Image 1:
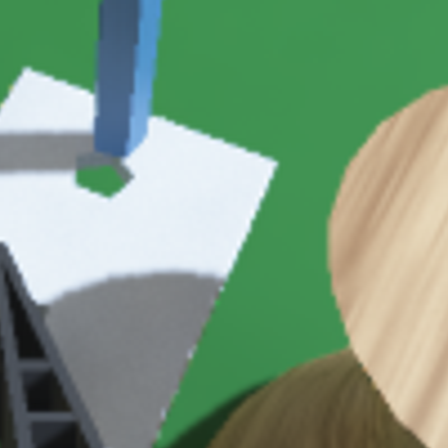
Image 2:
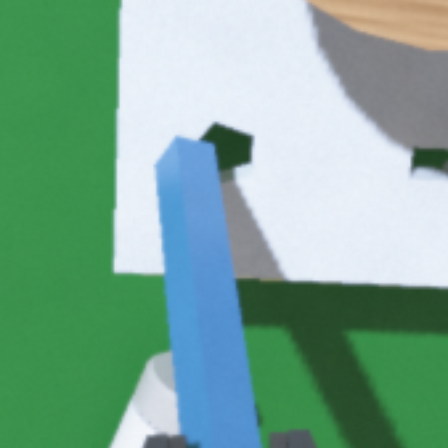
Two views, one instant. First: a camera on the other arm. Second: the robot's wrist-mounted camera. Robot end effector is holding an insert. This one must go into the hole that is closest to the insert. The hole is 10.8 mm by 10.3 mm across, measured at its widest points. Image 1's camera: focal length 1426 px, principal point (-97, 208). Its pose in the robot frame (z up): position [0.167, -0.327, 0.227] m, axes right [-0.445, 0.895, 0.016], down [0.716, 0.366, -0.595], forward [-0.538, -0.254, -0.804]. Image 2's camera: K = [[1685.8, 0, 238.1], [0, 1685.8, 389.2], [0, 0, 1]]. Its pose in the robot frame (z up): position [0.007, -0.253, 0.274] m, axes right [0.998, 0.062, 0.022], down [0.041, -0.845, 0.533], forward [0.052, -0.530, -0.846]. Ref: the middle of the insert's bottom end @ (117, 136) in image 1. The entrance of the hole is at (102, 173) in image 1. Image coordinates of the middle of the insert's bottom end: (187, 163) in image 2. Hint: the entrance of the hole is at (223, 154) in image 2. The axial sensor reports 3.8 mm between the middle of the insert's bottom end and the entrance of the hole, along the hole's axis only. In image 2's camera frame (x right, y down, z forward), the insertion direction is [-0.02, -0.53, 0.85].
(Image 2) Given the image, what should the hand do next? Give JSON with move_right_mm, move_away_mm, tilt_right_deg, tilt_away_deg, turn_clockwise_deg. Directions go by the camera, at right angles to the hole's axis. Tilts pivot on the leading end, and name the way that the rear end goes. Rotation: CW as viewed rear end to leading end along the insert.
{"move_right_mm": 5.6, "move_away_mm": 0.3, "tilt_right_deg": -4, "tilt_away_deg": -4, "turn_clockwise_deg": 5}
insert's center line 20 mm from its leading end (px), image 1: (123, 60)
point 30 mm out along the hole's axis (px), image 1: (127, 53)
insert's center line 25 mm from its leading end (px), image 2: (198, 248)
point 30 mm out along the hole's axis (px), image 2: (226, 243)
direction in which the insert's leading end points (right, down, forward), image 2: [-0.09, -0.59, 0.80]
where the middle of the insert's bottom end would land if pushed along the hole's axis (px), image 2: (187, 152)
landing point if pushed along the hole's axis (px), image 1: (114, 150)
